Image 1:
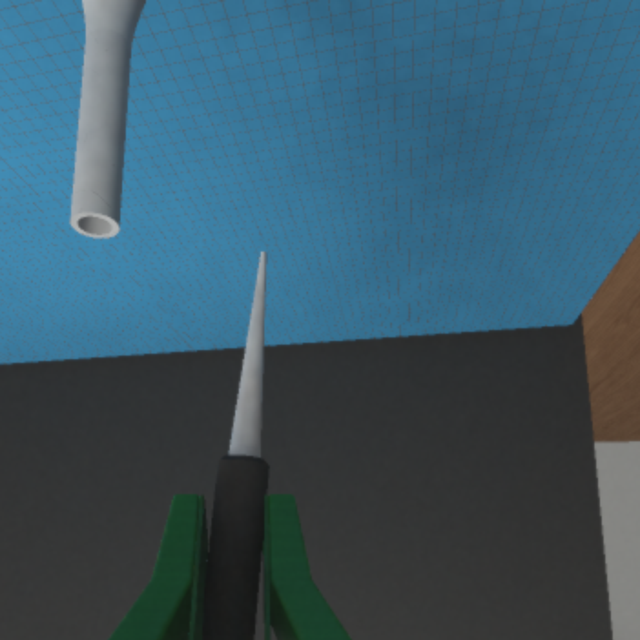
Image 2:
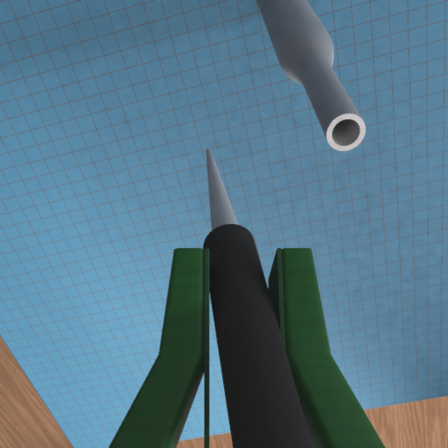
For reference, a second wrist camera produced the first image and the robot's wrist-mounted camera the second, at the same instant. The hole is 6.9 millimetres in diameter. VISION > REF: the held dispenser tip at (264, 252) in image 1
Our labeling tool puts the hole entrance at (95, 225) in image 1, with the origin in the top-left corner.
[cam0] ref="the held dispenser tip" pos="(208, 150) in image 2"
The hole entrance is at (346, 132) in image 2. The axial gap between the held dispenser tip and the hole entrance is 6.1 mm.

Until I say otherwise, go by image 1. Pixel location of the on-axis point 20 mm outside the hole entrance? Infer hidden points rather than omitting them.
(87, 319)
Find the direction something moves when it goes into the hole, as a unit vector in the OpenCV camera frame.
[0.02, -0.98, 0.20]
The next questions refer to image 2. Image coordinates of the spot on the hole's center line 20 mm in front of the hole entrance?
(364, 169)
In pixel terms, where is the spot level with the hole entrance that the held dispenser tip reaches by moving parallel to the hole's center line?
(208, 140)
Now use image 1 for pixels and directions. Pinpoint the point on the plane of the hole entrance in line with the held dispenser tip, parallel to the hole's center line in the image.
(264, 224)
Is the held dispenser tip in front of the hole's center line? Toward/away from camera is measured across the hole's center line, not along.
yes
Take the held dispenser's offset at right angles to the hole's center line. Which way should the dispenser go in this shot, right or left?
It should go left.
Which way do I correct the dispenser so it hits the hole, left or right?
left
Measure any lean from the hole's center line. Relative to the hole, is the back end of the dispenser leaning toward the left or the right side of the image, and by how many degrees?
Toward the left side, 4.2 degrees
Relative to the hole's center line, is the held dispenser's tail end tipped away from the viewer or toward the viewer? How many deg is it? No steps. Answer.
away, 0.9 degrees
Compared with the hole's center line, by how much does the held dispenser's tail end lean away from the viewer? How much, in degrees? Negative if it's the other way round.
0.9
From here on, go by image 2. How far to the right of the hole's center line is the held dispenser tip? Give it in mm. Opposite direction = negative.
-32.8
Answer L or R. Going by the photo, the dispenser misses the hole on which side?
L
